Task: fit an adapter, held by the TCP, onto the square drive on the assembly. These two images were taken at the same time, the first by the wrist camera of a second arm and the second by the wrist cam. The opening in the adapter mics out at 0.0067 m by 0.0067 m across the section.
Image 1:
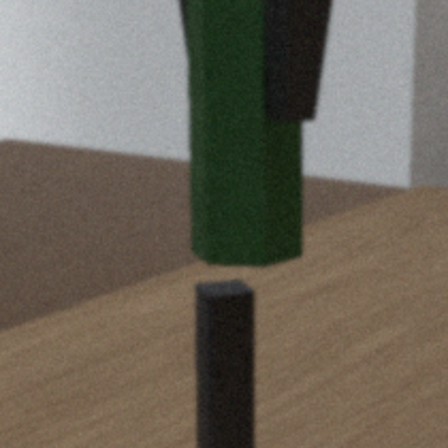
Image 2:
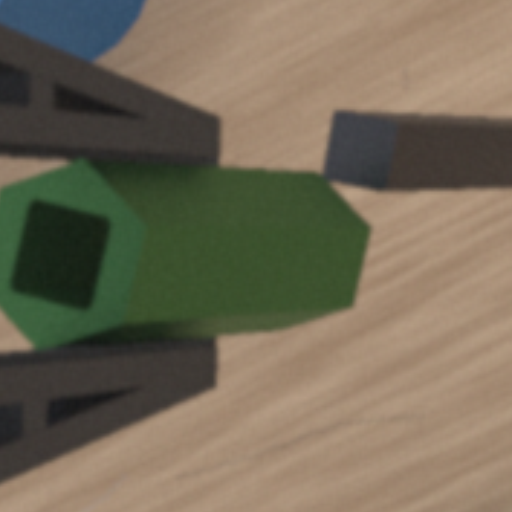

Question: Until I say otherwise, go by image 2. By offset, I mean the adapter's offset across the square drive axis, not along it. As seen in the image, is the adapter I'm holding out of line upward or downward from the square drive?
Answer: downward
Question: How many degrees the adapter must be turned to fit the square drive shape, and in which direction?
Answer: 2° counterclockwise
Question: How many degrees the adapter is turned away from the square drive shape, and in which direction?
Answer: 2° clockwise
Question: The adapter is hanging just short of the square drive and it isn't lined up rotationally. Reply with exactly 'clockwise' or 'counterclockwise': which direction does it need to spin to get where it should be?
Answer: counterclockwise
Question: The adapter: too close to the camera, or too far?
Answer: Too far
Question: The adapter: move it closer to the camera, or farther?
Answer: Closer
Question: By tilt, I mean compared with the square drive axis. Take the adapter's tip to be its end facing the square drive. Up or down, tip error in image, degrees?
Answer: Down 2°
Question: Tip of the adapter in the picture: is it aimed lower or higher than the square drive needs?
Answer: lower
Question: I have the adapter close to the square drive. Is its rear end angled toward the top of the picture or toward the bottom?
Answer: Top
